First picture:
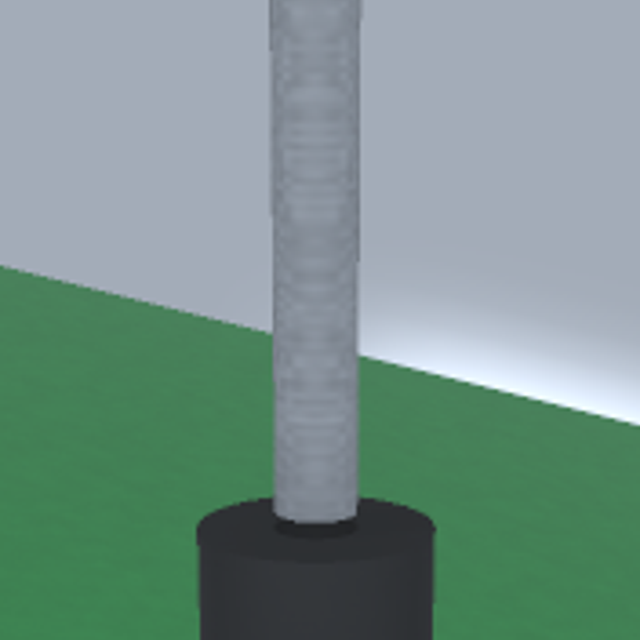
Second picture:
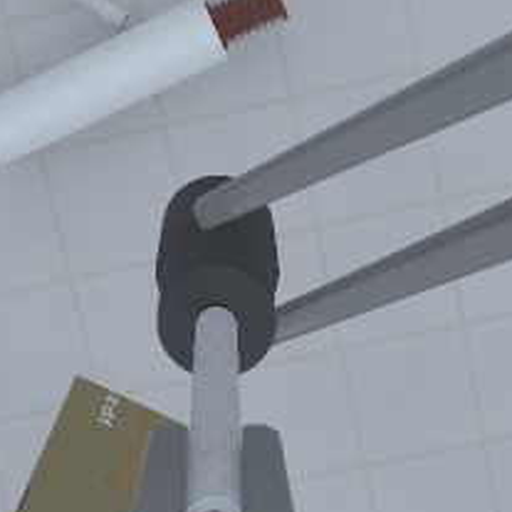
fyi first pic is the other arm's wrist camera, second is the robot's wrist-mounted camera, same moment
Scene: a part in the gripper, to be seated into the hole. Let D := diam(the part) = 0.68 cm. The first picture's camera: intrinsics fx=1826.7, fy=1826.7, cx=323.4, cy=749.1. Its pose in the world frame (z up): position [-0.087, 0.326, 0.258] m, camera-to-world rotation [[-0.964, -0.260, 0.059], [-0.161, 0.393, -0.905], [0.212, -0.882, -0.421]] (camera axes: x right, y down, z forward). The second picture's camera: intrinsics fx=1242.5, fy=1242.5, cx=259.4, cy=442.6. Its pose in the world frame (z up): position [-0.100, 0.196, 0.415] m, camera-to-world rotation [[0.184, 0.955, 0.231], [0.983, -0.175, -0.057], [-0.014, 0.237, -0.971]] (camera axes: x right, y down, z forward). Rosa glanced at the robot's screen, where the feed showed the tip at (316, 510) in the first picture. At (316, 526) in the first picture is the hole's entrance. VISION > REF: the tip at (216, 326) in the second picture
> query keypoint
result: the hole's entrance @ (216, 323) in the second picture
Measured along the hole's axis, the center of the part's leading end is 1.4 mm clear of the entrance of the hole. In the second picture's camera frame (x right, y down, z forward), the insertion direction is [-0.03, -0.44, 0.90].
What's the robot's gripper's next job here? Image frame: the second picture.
It's lined up and straight, so slide it straight in.
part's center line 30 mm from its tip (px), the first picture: (315, 130)
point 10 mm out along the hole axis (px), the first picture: (315, 407)
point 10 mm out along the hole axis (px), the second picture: (216, 345)
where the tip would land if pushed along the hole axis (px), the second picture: (216, 323)
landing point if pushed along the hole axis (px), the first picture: (316, 526)
